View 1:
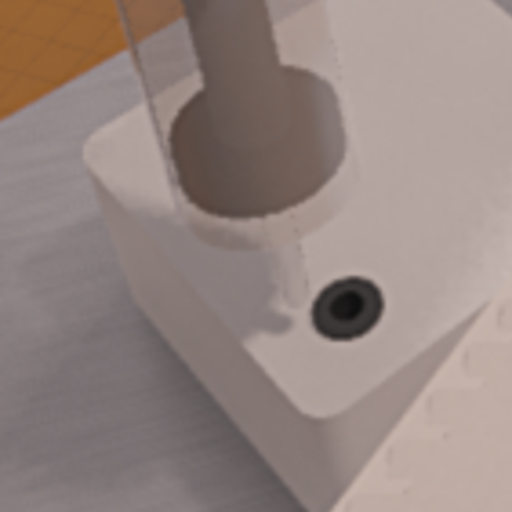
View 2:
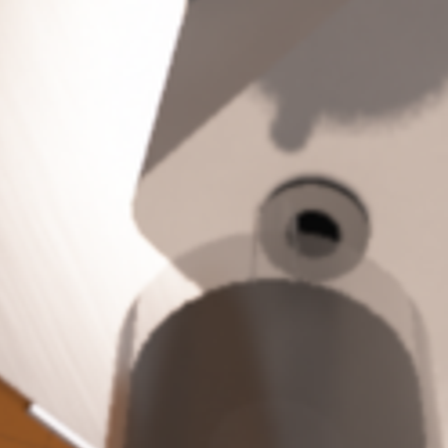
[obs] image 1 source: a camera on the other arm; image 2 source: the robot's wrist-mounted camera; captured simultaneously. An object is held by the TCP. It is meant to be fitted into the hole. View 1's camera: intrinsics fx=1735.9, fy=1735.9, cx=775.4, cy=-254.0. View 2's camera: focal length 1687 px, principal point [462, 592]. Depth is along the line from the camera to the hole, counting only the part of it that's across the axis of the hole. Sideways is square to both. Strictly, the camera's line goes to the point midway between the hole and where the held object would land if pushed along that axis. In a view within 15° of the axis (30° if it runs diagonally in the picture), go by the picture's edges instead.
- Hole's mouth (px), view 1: [347, 306]
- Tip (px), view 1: [298, 298]
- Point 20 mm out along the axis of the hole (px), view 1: [326, 216]
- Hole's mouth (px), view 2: [313, 234]
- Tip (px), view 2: [274, 214]
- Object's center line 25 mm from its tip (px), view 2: [275, 384]
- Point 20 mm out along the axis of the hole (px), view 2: [297, 365]
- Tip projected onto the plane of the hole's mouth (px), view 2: [280, 179]
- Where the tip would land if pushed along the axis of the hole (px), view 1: [305, 324]

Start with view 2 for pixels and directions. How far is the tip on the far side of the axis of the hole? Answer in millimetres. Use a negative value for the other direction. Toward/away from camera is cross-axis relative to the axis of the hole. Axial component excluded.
-5.0

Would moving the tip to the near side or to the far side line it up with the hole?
Far side

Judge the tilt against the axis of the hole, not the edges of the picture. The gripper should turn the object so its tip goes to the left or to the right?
So the tip goes to the right.

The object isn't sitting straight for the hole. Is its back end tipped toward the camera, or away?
Toward

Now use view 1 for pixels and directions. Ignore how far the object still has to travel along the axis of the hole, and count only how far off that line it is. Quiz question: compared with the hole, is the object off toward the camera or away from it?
Toward it
